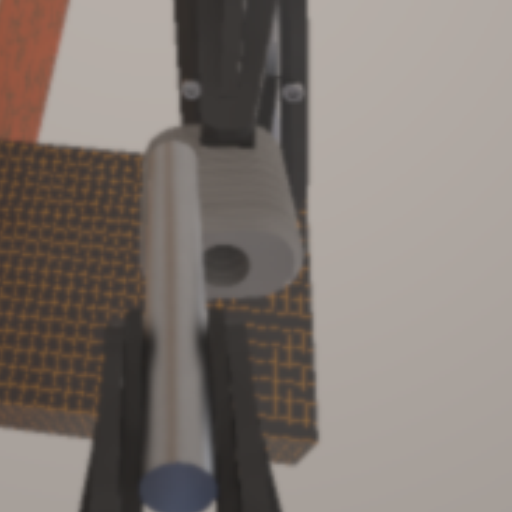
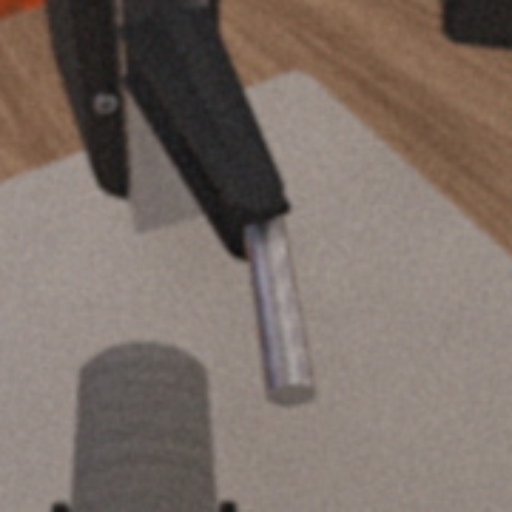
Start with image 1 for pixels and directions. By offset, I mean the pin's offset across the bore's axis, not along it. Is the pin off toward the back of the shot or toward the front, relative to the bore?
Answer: Toward the front

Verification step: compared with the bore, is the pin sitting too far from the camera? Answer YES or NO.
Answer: NO

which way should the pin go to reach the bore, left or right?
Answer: right

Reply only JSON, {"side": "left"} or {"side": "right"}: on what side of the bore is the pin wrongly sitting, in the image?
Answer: {"side": "left"}

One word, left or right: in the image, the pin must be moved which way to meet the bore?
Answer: right
